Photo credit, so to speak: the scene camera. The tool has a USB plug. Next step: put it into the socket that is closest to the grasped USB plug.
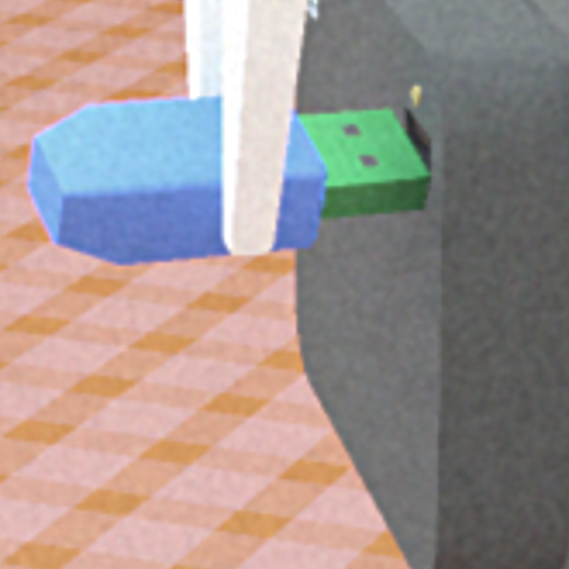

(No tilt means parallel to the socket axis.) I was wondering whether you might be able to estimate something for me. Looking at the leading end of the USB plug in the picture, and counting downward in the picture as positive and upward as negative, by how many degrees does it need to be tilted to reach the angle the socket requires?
+2°

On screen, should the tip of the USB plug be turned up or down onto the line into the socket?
down

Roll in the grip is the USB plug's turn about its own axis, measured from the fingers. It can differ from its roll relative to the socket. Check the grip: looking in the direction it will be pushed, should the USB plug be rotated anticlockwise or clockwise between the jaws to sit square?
It should be rotated anticlockwise between the jaws.

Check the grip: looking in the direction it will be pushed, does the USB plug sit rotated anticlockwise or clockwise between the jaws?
It sits rotated clockwise between the jaws.

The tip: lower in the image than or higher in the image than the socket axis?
Lower

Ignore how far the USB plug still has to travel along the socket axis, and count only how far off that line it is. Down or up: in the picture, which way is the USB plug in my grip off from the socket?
down

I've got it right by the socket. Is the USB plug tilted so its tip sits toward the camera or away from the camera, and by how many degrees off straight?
Tip away from the camera, 10°

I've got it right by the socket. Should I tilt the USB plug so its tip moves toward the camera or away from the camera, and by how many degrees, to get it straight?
Tip toward the camera, 10°

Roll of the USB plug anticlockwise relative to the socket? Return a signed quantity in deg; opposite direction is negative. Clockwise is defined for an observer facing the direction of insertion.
-20

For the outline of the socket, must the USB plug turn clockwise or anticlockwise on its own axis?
Anticlockwise
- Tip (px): (408, 159)
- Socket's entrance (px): (417, 145)
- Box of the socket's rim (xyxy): [404, 105, 430, 187]
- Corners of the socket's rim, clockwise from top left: (405, 105), (430, 138), (430, 187), (404, 152)
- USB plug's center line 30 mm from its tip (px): (127, 183)
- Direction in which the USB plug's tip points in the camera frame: [0.88, -0.10, 0.46]
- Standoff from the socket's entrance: 1.3 mm
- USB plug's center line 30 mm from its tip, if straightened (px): (114, 171)
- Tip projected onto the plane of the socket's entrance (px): (420, 158)
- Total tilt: 11°
